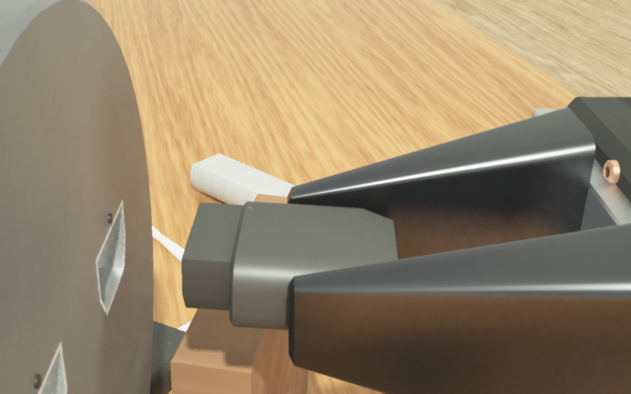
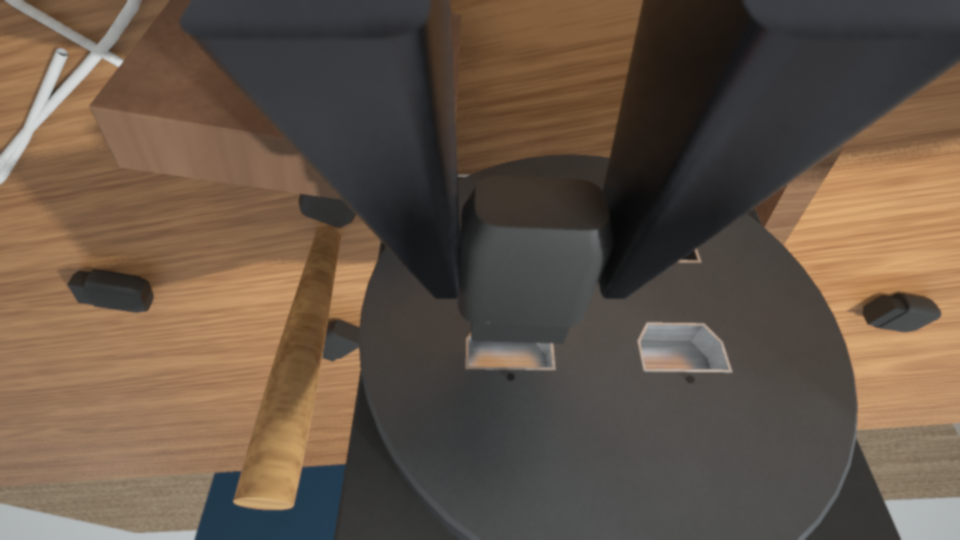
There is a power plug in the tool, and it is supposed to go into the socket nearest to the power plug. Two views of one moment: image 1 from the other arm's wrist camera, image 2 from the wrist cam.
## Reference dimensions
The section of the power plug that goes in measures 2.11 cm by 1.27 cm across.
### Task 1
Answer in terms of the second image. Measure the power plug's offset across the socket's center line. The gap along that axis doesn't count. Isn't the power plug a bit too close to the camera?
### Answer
Yes

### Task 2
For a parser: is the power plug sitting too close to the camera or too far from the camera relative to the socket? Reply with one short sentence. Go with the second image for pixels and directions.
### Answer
It is too close to the camera.

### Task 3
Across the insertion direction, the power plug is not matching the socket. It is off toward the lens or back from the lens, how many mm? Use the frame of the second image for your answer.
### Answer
Toward the lens, 1.3 mm.

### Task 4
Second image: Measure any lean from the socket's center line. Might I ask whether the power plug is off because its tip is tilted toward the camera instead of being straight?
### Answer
Yes

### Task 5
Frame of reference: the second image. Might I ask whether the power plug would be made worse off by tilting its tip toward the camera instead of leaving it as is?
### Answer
Yes

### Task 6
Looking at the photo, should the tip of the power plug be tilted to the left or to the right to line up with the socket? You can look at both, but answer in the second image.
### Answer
To the right.

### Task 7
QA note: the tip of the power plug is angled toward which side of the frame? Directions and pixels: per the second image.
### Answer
Left
